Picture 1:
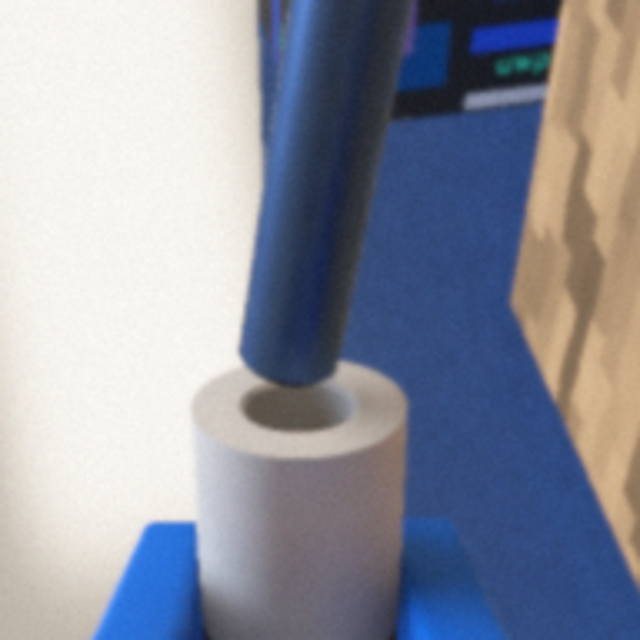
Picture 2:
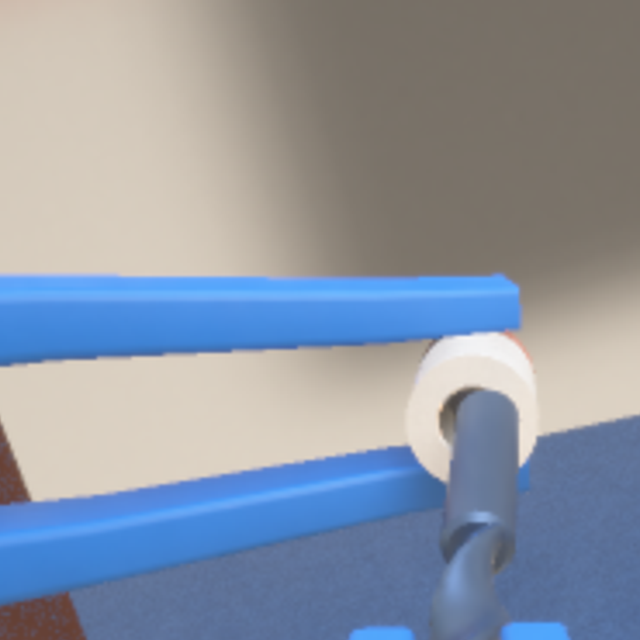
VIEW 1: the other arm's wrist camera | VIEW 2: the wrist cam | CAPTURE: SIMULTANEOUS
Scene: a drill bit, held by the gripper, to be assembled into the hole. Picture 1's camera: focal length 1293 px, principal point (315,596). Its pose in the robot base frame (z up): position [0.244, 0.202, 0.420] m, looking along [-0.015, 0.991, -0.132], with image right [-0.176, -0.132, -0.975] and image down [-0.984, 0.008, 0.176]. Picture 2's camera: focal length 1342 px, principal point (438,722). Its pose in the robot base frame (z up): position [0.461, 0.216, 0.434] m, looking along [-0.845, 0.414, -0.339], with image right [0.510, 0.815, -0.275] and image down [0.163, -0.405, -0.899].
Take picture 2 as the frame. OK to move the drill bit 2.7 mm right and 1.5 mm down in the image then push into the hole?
Not yet. That move goes the wrong way. Swing the drill bit's back end 10 degrees up in the image, pivoting on its leading end. Shift the drill bit 2.7 mm left and 1.5 mm down in the image. Then slide it straight in.
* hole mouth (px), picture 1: (298,404)
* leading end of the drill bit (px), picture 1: (286,367)
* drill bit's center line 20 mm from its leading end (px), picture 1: (319,182)
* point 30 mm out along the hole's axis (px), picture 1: (296,109)
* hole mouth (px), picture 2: (472,422)
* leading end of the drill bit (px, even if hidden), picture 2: (488,417)
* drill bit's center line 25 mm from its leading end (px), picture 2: (482,481)
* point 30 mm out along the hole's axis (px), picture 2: (467,467)
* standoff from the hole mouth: 2.9 mm
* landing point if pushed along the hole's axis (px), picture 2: (488,413)
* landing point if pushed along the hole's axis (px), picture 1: (286,392)
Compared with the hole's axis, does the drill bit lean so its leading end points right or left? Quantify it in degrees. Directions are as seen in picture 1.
10 degrees left
